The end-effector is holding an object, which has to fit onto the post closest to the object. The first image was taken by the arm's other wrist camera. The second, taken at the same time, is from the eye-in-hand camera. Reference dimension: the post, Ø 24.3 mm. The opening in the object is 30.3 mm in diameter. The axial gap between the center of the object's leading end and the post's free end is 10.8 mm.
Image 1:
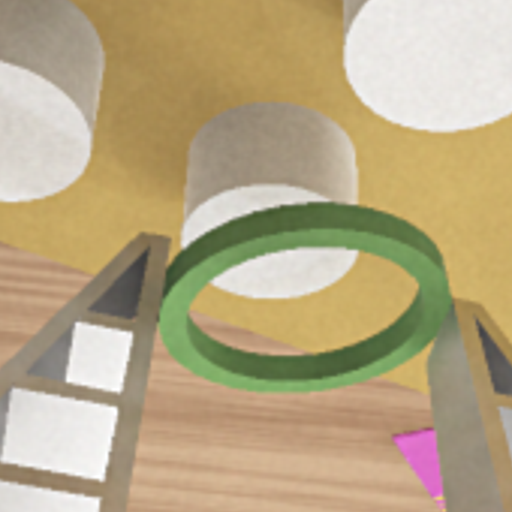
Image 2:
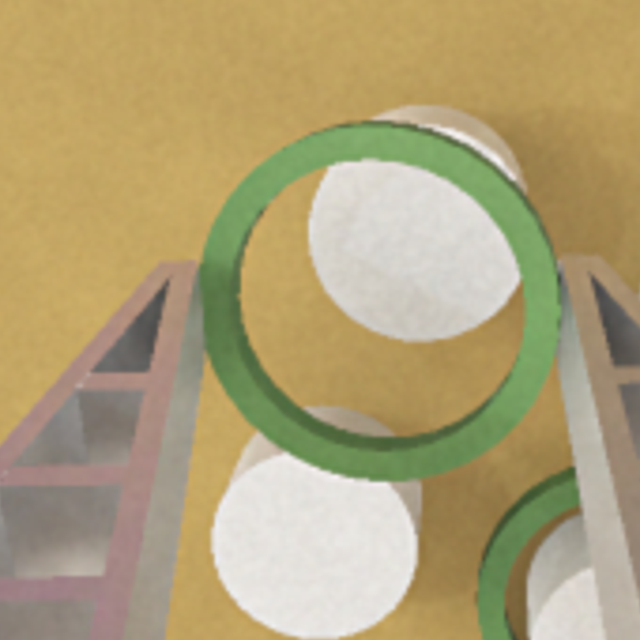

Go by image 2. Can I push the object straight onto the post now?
Not yet. Swing the object's back end 6 degrees right, pivoting on its leading end. Move the object 3.4 mm right and 4.4 mm up in the image. Then slide it straight on.
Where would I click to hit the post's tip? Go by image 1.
(270, 245)
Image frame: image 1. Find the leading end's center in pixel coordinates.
(302, 293)
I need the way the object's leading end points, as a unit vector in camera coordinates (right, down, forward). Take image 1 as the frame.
[-0.08, -0.83, 0.55]
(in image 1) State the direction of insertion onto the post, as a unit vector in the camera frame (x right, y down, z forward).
[0.02, -0.81, 0.59]
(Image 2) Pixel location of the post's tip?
(419, 235)
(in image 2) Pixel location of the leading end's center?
(381, 299)
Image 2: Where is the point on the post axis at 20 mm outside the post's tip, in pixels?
(410, 282)
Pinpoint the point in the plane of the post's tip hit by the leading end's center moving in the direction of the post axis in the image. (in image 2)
(387, 272)
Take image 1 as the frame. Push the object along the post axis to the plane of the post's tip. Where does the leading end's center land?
(302, 229)
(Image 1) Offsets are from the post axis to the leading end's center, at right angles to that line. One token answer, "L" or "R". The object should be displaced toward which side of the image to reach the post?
L
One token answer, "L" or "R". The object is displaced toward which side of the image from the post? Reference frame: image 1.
R
